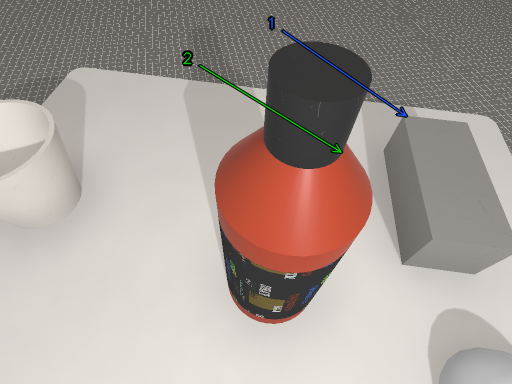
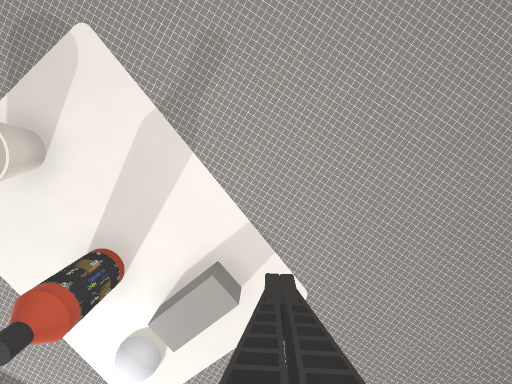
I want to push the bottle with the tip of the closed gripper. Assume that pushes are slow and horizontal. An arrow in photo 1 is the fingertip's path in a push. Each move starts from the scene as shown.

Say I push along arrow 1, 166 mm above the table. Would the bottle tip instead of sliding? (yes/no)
yes

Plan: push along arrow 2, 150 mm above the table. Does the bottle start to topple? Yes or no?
Yes
